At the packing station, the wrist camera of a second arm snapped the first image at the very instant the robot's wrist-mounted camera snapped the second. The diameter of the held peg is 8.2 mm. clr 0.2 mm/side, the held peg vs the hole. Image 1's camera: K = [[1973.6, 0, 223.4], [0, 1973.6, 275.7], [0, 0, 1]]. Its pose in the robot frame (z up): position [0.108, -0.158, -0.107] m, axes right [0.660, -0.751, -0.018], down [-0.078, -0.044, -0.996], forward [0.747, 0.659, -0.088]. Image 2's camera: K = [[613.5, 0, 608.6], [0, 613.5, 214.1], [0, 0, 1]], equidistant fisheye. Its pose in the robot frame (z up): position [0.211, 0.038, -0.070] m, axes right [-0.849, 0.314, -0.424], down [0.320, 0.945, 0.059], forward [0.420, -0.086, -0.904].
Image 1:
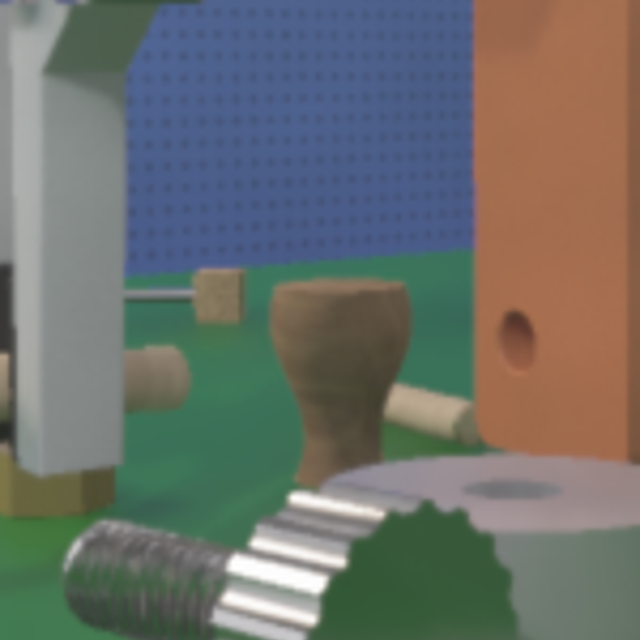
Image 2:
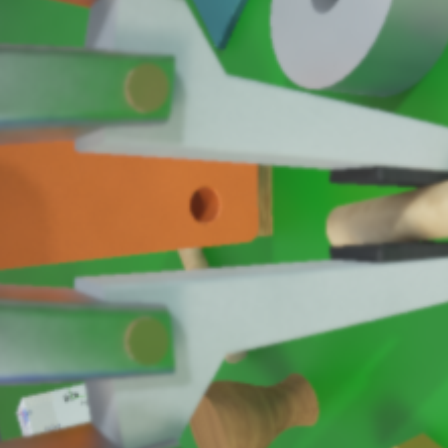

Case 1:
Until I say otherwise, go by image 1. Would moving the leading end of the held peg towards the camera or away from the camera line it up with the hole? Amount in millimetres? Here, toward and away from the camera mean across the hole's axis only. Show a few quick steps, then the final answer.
Image 1: tip at (174, 378), hole at (516, 342)
Image 2: tip at (342, 229), hole at (205, 205)
Let g be the gap along the axis, d the offset away from image 1's camera, and s the offset downward in image 1
s ≈ 0.7 mm
In image 1 it looks 44.6 mm out along the axis: 0.81 g + 0.59 d = 44.6
In image 2 it looks 3.2 mm across the axis (down is positive): 0.97 d - 0.24 s = 3.2
Solving: g = 52.5 mm, d = 3.5 mm
=> Towards, 3.5 mm

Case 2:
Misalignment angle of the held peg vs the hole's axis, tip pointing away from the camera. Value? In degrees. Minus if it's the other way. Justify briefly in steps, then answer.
Tip at (174, 378)
10 mm back along its center line: (111, 382)
If it were straight, that would be at (105, 385)
The difference has a component of 5.3 px towards the camera
At about 3.23 px/mm, that's 5.3 / 3.23 = 1.6 mm
Its rear end leans asin(1.6 / 10) = 9° that way, so its tip points away from the camera
=> +9
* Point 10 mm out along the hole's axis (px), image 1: (458, 347)
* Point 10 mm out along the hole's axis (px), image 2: (224, 206)
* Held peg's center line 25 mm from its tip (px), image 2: (437, 211)
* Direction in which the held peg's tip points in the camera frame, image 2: [-0.87, 0.12, 0.48]
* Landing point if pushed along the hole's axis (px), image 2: (210, 218)
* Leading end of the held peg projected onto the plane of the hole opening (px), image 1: (502, 348)
